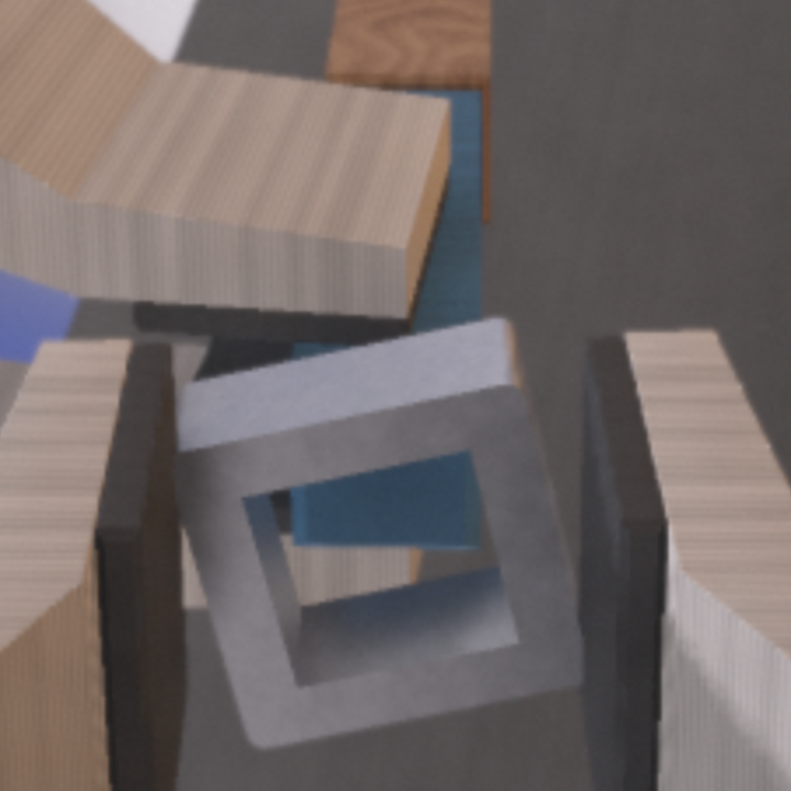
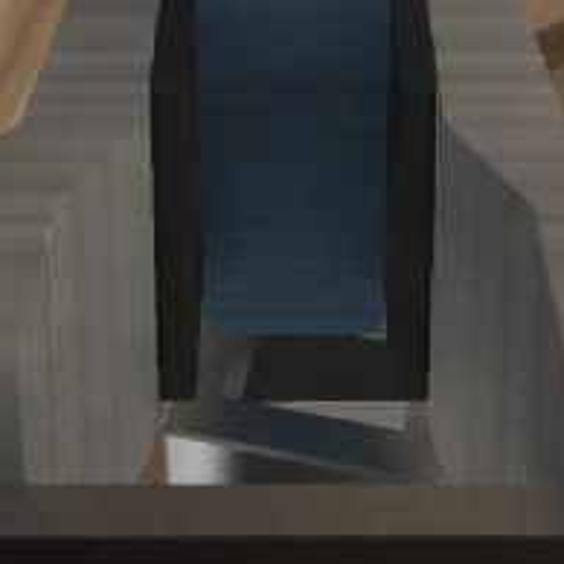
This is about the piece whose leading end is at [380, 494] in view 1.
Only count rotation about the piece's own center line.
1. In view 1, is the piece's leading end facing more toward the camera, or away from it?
Away
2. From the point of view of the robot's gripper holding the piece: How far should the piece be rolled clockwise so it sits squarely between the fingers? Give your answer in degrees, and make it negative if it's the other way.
12
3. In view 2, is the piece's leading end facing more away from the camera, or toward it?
Toward
